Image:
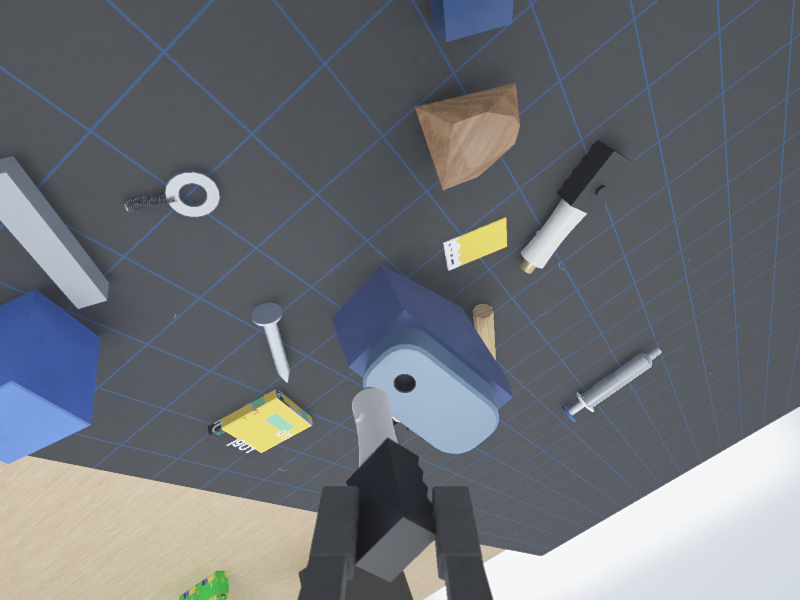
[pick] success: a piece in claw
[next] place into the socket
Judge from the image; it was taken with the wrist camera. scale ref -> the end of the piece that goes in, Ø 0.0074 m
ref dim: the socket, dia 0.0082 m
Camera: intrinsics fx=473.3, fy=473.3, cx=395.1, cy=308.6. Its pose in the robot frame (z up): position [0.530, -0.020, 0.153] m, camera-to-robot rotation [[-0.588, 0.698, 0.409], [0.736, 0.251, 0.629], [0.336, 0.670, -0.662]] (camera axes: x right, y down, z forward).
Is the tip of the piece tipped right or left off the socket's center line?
left
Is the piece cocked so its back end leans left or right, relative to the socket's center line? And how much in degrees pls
11° right
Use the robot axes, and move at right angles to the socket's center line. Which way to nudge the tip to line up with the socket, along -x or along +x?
-x
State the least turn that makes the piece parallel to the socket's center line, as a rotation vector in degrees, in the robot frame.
[8, 7, 5]
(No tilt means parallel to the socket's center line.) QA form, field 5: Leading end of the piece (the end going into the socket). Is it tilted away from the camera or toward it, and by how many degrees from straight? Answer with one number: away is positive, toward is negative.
4°
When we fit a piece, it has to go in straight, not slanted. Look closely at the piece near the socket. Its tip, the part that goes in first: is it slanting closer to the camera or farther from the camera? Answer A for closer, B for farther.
B
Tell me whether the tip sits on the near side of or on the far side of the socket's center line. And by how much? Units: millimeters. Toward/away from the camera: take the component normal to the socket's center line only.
5.5 mm to the near side
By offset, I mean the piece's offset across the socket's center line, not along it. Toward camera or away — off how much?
5.5 mm toward the camera.
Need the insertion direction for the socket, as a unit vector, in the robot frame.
[0.04, 0.51, -0.86]
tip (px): (369, 395)
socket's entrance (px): (404, 383)
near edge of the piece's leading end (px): (370, 386)
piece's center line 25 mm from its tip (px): (377, 440)
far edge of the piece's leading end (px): (368, 404)
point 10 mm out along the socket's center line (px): (403, 398)
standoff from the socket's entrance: 18.3 mm
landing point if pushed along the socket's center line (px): (374, 367)
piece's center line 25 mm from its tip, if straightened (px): (360, 443)
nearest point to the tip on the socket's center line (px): (402, 412)
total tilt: 12°
